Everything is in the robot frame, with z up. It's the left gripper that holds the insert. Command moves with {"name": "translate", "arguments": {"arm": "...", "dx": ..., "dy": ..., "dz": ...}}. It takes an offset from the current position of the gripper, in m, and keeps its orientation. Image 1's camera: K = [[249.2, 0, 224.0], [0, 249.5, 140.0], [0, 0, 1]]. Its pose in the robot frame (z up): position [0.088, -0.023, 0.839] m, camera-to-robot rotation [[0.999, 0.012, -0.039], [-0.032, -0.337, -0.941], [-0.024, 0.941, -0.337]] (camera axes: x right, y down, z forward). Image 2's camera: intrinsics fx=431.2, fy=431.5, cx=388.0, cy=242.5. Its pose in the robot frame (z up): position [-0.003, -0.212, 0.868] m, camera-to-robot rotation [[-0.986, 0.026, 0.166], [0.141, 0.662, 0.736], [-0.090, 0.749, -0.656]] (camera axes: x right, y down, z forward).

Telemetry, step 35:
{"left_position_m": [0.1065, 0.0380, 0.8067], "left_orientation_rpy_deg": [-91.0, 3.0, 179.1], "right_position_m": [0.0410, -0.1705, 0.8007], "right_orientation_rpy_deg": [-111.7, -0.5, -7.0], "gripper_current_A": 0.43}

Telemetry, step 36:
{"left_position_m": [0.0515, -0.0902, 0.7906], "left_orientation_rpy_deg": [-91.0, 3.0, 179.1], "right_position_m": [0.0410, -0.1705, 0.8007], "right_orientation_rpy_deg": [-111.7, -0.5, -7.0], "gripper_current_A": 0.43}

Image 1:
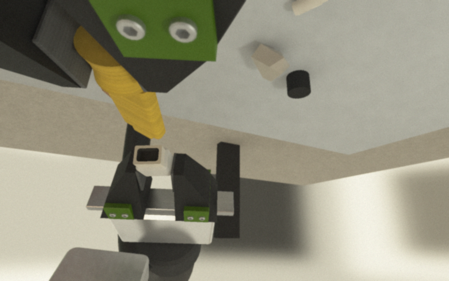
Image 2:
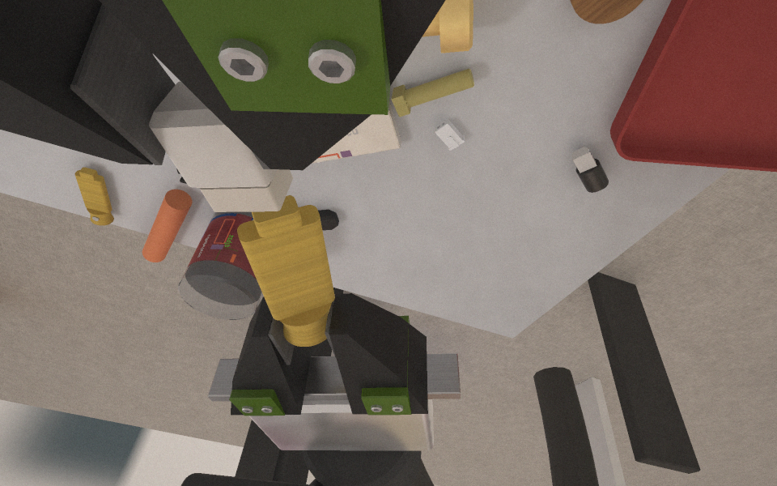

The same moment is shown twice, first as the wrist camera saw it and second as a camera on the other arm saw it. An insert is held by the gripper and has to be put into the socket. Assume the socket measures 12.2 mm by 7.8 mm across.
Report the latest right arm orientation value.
[-111.7, -0.5, -7.0]
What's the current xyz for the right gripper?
[0.0410, -0.1705, 0.8007]
